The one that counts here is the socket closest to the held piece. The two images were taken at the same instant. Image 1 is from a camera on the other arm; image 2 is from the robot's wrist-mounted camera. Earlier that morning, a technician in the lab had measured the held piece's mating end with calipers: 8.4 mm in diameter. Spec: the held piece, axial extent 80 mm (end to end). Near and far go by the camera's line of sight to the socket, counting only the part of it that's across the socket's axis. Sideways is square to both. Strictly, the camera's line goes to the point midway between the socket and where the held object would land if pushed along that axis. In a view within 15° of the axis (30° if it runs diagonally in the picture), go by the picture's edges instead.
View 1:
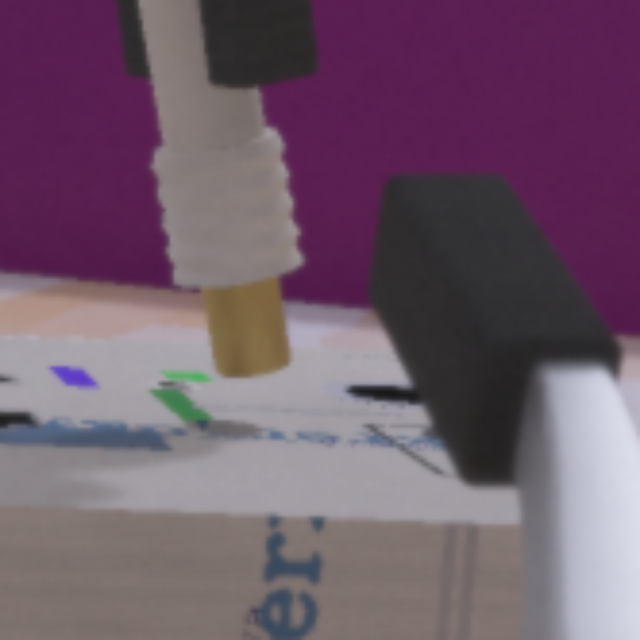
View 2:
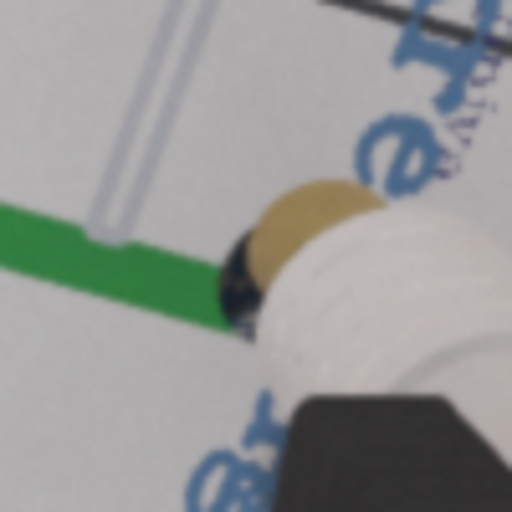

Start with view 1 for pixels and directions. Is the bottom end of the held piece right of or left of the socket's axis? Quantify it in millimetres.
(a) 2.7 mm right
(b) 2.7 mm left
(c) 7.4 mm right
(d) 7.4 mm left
a
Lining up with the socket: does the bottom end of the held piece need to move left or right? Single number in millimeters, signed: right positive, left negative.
-2.7
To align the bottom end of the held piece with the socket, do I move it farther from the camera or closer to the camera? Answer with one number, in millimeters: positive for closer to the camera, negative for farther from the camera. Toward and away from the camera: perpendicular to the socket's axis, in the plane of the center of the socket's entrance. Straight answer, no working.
2.8
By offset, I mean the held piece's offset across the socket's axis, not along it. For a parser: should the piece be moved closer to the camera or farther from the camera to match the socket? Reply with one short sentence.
It should be moved closer to the camera.
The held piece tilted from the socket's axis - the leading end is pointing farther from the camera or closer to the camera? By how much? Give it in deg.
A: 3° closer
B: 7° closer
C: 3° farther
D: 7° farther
D
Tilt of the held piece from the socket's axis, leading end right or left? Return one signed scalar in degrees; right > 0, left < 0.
13
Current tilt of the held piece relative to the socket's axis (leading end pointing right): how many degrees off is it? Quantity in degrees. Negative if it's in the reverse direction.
13
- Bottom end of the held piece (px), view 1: [253, 367]
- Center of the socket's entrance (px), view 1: [224, 427]
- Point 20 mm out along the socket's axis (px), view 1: [238, 247]
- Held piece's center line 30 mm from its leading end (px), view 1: [208, 103]
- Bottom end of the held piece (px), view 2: [317, 241]
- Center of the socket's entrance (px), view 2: [287, 283]
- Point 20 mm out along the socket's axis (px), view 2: [427, 347]
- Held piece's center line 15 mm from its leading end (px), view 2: [409, 352]
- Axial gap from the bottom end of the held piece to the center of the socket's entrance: 6.5 mm
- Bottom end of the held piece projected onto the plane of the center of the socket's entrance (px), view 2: [275, 224]
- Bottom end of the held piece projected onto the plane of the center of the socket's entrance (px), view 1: [249, 424]
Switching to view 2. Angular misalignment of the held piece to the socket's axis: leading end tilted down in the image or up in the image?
Up
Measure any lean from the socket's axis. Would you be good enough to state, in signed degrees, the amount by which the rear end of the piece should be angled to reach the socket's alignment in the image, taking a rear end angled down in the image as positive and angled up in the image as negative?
-14°
